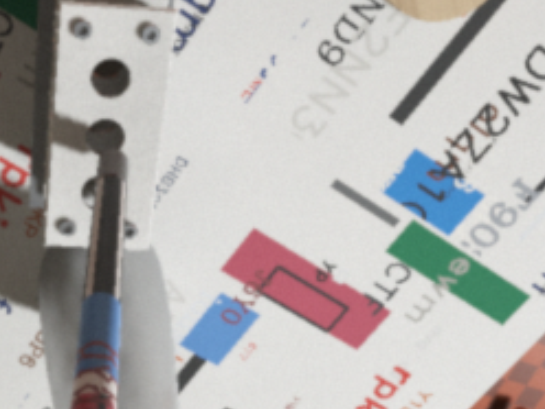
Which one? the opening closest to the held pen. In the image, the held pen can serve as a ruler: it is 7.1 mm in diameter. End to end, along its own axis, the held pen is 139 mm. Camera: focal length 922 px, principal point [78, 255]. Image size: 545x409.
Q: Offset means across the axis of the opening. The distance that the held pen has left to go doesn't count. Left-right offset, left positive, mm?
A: -0.8 mm
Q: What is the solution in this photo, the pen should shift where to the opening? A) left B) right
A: A
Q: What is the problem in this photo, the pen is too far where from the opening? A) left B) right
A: B
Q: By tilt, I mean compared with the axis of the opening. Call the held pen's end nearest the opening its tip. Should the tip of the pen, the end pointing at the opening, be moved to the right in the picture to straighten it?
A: No
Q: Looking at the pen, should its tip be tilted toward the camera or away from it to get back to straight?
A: away
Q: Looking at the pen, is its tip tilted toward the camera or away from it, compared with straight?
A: toward
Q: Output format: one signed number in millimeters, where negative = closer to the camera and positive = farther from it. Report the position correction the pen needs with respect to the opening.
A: -3.9
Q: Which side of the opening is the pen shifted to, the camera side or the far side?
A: The far side, 3.9 mm.
